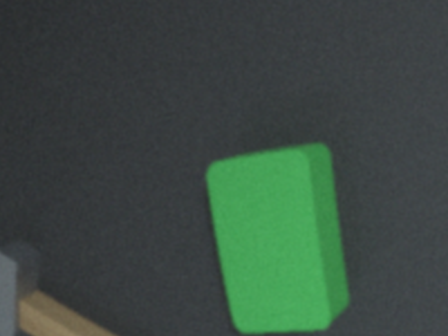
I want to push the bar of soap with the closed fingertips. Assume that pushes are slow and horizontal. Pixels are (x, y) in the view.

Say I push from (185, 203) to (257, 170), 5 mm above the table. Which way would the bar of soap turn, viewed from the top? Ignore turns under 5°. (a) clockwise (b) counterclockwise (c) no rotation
a
